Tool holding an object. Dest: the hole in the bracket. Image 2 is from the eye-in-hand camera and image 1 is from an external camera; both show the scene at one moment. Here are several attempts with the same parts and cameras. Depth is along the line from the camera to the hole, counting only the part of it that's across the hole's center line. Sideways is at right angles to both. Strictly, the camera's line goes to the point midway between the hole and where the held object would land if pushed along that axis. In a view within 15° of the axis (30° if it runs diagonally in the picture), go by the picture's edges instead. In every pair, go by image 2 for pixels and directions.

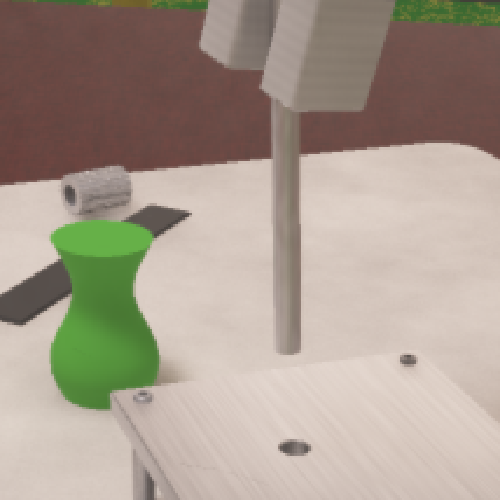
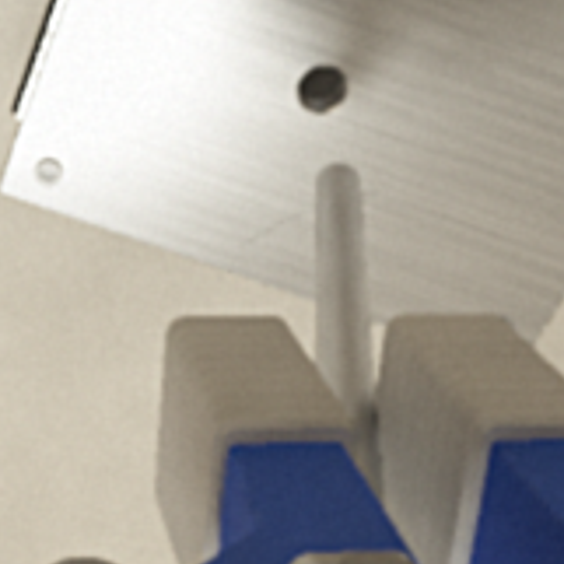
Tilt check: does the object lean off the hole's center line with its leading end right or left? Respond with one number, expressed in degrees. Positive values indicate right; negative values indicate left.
+5

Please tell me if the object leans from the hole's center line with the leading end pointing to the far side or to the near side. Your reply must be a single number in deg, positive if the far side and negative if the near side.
+2

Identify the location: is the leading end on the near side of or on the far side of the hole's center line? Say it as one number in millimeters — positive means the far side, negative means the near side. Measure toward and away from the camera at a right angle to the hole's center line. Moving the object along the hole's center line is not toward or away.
+3.1

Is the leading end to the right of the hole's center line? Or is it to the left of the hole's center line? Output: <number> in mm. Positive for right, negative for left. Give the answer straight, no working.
-1.1

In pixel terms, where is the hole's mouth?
[322, 89]

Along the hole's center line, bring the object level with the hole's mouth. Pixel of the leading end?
[319, 114]

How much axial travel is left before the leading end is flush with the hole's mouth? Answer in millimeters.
22.2 mm

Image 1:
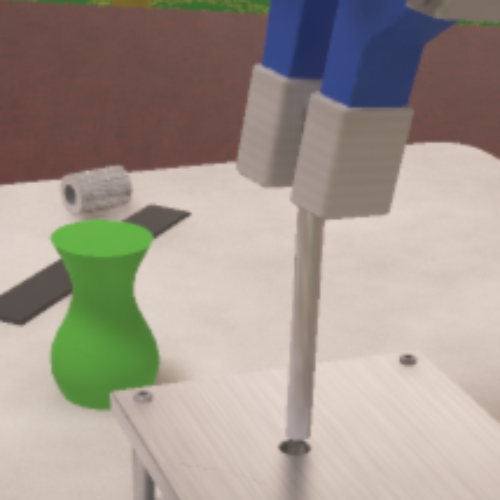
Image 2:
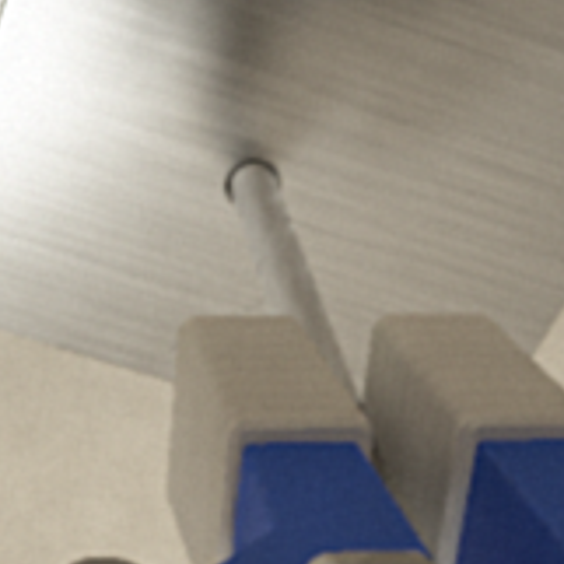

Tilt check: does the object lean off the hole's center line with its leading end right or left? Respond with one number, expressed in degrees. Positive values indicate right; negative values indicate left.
0

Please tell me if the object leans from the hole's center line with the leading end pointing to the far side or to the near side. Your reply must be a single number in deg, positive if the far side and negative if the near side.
+1

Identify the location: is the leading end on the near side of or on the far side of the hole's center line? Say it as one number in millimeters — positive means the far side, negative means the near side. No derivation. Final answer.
-1.2

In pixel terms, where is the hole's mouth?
[253, 186]

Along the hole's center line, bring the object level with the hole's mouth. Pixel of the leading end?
[250, 177]

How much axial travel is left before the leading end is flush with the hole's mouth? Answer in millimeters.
2.3 mm

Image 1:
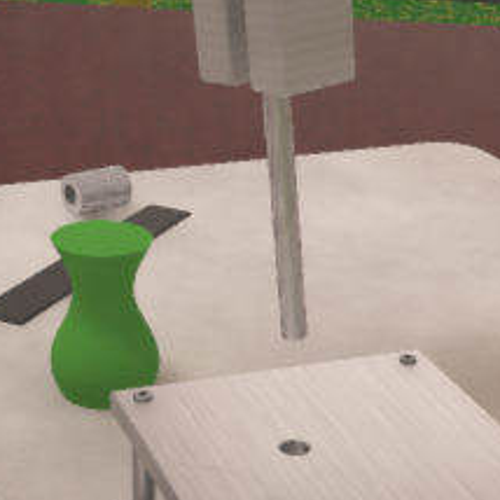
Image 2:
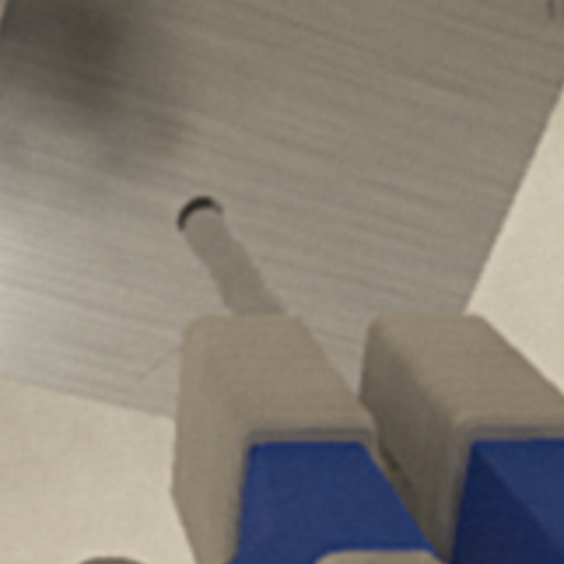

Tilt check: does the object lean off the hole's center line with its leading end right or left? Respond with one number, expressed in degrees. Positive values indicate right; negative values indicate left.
+6

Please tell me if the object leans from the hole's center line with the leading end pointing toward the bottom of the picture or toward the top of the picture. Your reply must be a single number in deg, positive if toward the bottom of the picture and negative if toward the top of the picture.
-4

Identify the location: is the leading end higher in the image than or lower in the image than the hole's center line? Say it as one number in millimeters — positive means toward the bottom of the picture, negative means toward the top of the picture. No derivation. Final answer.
-4.2

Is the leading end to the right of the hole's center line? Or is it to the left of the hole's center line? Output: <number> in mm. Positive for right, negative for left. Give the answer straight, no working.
-6.6

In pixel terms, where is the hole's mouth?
[201, 220]

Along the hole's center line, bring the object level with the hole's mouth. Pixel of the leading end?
[154, 190]

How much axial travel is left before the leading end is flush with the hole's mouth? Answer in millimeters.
20.8 mm
